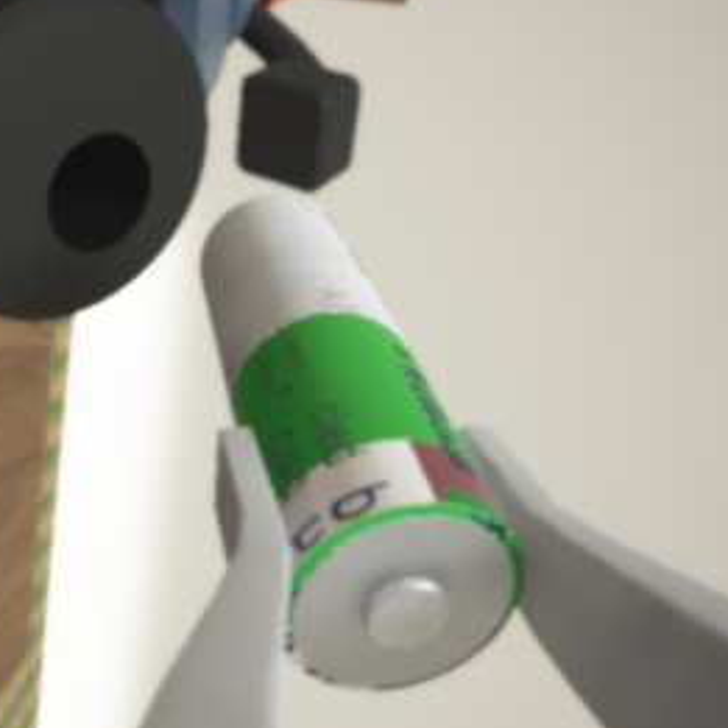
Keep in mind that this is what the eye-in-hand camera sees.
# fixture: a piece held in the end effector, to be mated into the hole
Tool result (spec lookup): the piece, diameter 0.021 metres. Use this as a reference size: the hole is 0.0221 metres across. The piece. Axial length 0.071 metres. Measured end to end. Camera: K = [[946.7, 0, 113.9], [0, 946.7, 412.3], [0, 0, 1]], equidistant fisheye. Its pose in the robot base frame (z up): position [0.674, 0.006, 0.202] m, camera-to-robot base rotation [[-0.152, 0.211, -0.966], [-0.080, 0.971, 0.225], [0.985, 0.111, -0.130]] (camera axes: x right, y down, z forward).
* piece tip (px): (272, 263)
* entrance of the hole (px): (100, 193)
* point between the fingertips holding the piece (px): (350, 457)
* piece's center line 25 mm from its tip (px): (305, 345)
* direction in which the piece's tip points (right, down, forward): [-0.01, -0.53, 0.85]
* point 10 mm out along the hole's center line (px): (134, 210)
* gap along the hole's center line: 42.5 mm
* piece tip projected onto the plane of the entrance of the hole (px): (102, 179)
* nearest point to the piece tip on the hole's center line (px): (269, 279)
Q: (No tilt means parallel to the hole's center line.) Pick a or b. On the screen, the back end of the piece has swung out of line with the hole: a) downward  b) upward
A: a
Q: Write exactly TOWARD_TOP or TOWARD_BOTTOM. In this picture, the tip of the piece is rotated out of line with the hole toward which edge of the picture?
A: TOWARD_TOP
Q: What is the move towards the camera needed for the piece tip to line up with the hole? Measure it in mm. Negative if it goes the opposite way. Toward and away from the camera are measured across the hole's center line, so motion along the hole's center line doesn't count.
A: -1.0
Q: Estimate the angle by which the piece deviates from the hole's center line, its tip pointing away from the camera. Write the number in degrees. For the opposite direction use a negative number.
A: 31
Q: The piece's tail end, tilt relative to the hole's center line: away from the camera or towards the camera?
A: towards
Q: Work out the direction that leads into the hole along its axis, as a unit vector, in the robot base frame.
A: [-0.67, -0.24, -0.71]
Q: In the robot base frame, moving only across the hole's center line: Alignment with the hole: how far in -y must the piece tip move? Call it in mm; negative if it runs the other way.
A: -2.4
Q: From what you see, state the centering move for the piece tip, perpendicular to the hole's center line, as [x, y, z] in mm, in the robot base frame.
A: [-0.6, 2.4, -0.2]
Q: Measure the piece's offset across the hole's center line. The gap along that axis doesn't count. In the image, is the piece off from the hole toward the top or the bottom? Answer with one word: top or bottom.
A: top
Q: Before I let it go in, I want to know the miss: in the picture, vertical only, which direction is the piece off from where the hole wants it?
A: Up
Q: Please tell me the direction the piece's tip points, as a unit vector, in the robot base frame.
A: [-0.93, -0.32, -0.18]
